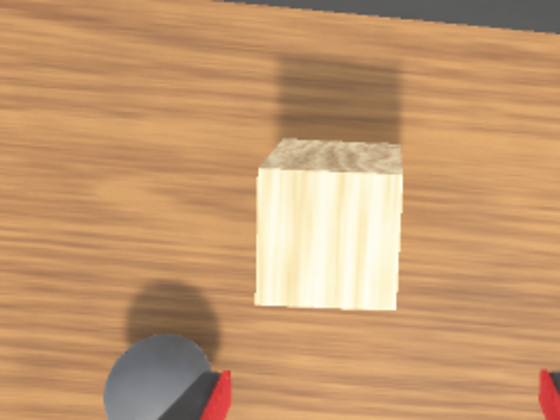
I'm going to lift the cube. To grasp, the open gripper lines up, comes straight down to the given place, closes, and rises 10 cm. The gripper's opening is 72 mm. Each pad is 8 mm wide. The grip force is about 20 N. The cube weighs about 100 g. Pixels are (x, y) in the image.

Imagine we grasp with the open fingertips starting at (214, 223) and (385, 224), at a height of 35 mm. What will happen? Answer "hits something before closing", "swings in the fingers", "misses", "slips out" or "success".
hits something before closing
